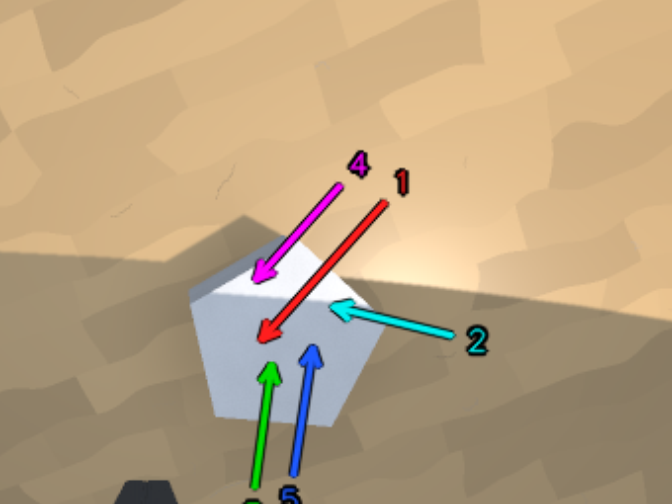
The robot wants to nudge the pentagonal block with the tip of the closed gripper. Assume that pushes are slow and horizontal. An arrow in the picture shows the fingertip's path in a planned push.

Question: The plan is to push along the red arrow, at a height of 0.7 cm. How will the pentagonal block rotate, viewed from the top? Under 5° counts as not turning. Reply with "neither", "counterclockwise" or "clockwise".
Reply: neither
